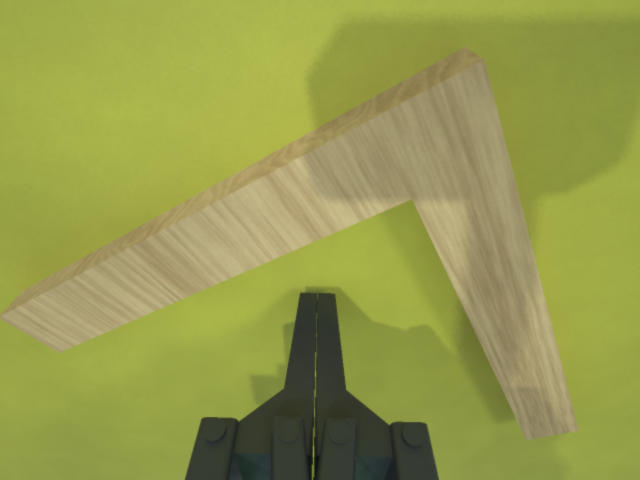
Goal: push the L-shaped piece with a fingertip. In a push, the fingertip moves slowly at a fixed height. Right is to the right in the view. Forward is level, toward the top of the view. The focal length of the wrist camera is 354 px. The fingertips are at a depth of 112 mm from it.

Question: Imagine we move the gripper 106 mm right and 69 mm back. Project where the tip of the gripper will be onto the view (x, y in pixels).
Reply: [561, 421]

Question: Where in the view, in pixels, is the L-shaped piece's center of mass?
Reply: [377, 292]

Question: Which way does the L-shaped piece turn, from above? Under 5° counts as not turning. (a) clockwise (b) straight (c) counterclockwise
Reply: c
